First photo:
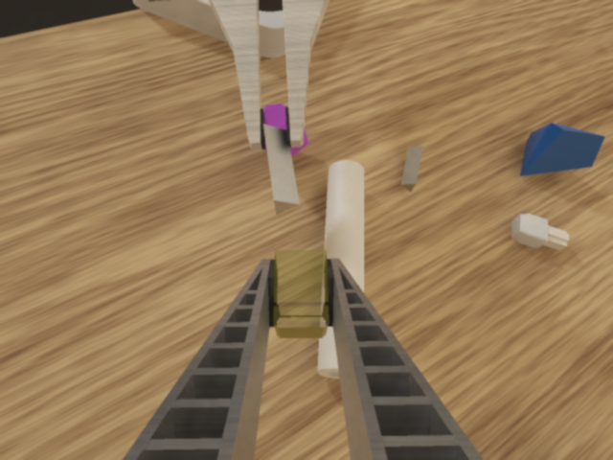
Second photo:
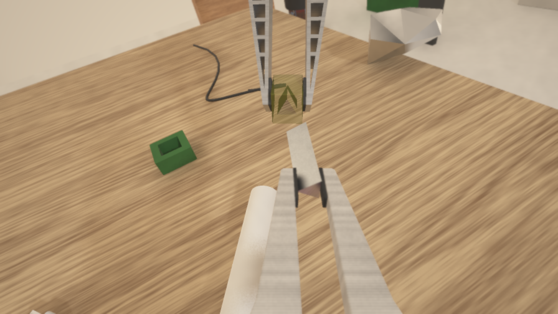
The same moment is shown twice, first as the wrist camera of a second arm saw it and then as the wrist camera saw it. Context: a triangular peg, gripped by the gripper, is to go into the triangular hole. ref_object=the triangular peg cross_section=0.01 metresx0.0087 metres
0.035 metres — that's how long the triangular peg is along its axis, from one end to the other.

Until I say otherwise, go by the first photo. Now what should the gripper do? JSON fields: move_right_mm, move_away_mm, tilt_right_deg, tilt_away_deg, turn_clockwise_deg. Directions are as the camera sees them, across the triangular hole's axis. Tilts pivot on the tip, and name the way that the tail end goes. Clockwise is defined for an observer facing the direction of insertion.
{"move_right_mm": 6.0, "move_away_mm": 0.6, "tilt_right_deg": 8, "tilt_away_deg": -4, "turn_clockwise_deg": -32}
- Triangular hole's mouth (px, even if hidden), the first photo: (300, 260)
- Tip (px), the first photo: (283, 206)
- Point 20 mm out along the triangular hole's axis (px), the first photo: (300, 206)
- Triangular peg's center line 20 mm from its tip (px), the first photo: (276, 161)
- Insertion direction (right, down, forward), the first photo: [0.01, 0.90, -0.43]
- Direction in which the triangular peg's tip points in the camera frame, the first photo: [0.15, 0.86, -0.49]
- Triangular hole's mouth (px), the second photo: (287, 109)
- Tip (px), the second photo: (298, 130)
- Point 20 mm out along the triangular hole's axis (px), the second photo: (285, 132)
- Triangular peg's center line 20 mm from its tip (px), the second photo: (306, 161)
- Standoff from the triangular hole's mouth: 19.7 mm
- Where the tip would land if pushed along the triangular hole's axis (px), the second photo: (298, 108)
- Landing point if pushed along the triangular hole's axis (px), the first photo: (282, 259)
